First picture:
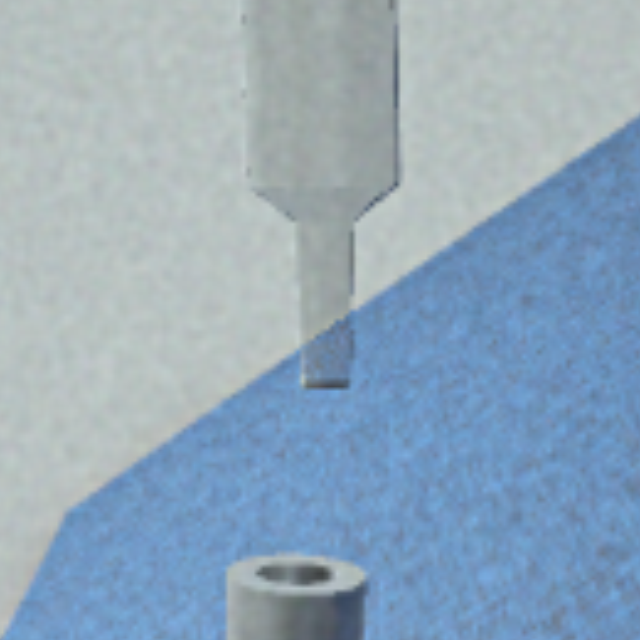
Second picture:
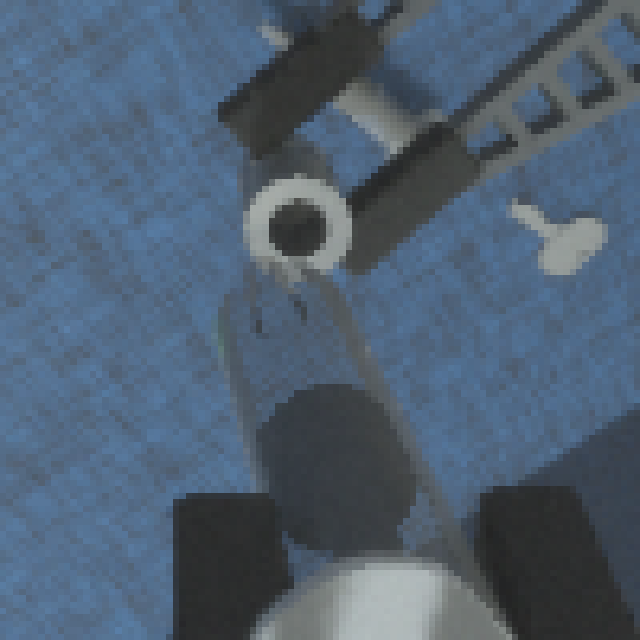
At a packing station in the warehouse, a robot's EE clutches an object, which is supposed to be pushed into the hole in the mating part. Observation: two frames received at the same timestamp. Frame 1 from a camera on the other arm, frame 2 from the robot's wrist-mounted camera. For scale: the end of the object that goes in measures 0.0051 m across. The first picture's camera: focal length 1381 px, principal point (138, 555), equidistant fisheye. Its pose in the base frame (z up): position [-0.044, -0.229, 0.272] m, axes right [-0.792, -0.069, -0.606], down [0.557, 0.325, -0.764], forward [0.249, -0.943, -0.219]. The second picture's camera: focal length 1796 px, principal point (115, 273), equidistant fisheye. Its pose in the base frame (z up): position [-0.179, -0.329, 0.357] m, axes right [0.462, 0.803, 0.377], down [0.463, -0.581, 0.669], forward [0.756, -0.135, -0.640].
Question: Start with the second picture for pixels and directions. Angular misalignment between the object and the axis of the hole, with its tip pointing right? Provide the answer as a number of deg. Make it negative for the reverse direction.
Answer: -3

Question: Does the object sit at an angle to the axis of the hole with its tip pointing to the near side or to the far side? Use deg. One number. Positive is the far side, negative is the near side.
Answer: -1

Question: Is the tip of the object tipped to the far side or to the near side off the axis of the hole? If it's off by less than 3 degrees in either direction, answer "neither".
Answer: neither

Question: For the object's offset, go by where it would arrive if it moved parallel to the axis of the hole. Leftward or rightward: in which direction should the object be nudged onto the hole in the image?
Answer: Rightward
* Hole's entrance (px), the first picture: (296, 573)
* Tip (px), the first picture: (325, 385)
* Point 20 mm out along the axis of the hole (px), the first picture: (302, 331)
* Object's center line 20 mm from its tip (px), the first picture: (322, 143)
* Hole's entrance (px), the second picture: (298, 229)
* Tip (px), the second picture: (263, 274)
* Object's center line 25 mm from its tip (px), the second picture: (295, 358)
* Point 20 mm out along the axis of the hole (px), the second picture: (312, 283)
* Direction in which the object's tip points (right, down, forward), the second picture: [-0.03, -0.29, 0.96]
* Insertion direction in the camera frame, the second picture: [0.03, -0.29, 0.96]
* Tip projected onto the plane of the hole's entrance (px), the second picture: (256, 234)
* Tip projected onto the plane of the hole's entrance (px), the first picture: (320, 560)
